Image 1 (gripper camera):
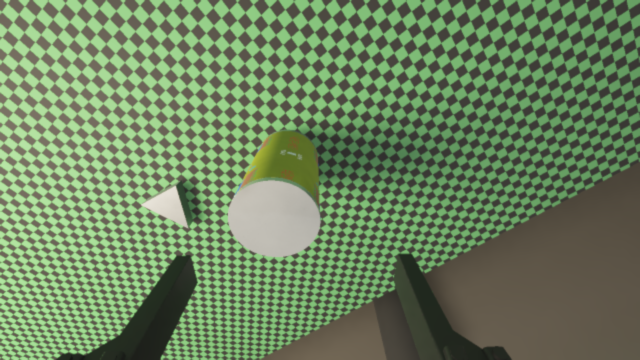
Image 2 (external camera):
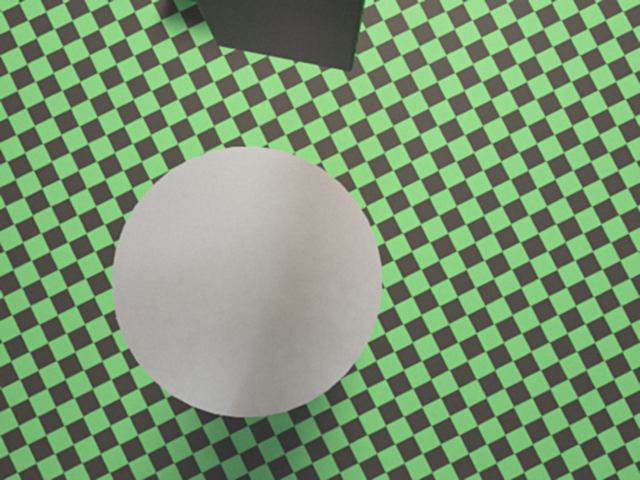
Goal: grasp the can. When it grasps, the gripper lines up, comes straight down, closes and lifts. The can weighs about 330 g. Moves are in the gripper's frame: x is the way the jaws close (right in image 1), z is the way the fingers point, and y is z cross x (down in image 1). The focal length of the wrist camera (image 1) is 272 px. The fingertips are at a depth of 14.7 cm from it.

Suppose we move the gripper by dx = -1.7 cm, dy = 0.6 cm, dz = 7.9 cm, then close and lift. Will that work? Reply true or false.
true

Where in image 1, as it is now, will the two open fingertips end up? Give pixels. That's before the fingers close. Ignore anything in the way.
(213, 202) and (347, 201)

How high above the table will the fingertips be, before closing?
9.5 cm
